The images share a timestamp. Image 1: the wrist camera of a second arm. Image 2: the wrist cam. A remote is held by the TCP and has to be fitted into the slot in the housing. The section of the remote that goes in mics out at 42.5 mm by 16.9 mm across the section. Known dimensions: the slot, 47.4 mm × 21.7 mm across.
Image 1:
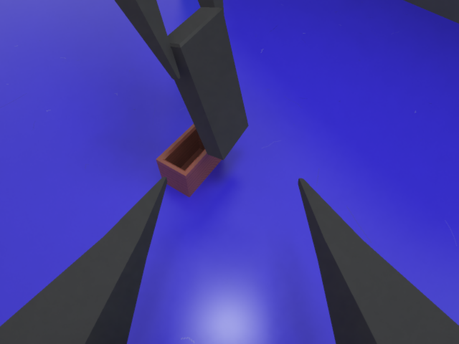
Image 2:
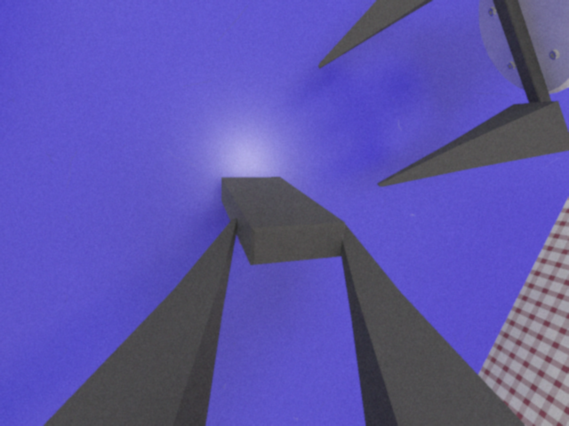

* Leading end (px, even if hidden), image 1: [228, 140]
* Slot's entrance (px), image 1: [191, 146]
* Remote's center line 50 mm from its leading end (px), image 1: [213, 94]
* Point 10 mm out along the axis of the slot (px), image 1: [190, 138]
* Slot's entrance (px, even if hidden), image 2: [277, 222]
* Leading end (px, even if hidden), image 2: [250, 188]
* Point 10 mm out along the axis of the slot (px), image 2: [279, 224]
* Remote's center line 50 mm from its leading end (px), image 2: [269, 209]
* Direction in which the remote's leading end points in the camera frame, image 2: [-0.31, -0.31, 0.90]
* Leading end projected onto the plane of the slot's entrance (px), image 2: [250, 187]
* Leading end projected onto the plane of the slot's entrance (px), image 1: [228, 144]
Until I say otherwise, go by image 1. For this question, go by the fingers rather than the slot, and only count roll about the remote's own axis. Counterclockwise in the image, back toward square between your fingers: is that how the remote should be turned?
Yes
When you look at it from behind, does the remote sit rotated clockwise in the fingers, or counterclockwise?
clockwise
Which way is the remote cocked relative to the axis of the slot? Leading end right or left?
Right
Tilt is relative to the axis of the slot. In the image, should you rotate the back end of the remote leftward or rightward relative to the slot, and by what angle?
Rightward, 14.3°
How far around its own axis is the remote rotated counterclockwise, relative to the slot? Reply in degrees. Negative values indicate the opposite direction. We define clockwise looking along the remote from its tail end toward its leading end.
0.0
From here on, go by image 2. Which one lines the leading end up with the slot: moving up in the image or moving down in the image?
Down
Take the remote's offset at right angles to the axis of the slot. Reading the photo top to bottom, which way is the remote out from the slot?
Toward the top
